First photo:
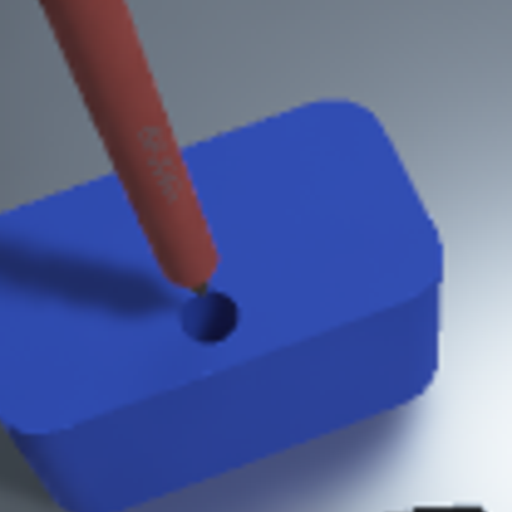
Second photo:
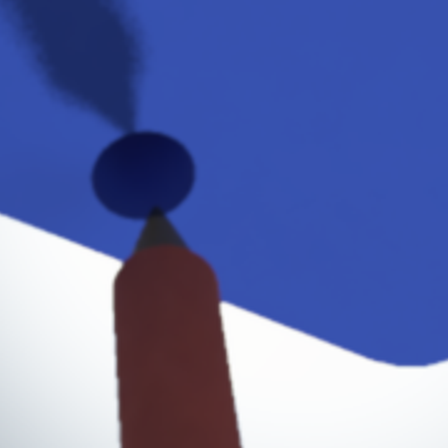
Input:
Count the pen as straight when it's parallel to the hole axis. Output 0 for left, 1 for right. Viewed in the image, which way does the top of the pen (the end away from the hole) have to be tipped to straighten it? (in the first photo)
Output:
1
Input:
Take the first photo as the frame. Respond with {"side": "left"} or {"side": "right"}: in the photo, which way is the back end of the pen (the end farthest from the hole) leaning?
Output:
{"side": "left"}
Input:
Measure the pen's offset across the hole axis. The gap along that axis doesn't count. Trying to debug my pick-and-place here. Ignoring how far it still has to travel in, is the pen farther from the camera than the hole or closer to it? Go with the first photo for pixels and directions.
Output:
Farther
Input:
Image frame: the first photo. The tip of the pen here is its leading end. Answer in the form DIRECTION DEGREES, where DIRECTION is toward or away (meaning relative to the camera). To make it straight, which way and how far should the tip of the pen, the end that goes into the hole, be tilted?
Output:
toward 2
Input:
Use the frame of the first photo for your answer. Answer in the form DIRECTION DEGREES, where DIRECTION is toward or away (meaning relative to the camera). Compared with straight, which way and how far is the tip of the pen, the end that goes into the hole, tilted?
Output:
away 2
